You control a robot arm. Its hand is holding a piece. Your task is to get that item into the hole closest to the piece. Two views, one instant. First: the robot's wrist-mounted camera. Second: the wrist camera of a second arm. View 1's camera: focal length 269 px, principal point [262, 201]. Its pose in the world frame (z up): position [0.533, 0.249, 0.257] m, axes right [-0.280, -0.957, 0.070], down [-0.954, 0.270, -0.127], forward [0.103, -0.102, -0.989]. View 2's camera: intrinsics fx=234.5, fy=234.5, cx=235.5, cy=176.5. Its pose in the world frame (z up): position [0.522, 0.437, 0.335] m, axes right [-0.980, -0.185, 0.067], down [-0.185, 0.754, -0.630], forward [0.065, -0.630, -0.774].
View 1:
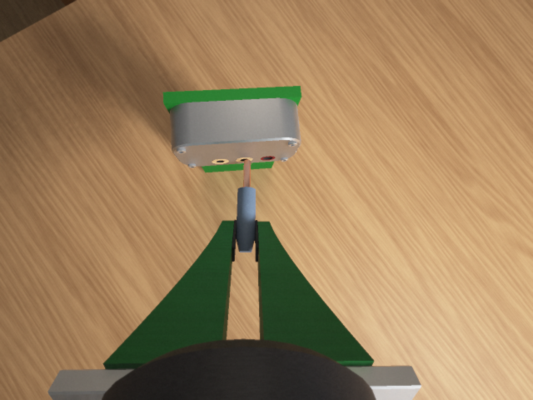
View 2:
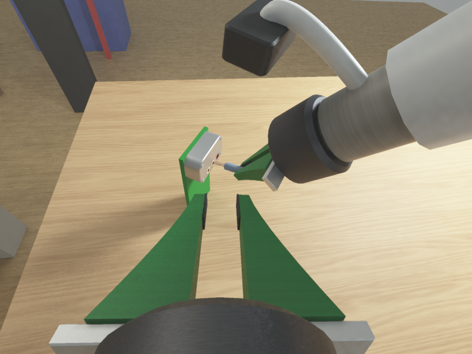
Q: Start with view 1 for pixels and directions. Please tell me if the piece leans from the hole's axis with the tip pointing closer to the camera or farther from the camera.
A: Farther

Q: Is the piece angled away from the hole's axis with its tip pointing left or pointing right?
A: Right

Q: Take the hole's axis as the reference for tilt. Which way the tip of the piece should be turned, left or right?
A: It should be turned to the left.
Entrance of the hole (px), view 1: [244, 159]
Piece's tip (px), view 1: [247, 160]
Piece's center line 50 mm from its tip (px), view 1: [245, 248]
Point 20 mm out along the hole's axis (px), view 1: [247, 194]
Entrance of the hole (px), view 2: [213, 163]
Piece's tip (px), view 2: [214, 162]
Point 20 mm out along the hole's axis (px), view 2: [227, 168]
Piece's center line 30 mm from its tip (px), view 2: [234, 168]
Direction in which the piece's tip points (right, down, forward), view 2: [-0.88, -0.29, 0.38]
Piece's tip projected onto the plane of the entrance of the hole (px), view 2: [213, 162]
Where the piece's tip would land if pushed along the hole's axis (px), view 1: [247, 159]

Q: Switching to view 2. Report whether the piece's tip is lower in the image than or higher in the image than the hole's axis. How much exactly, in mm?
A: Higher, 2 mm

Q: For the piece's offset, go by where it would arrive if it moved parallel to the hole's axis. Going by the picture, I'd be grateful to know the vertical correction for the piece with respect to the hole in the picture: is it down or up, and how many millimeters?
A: Down, 2 mm
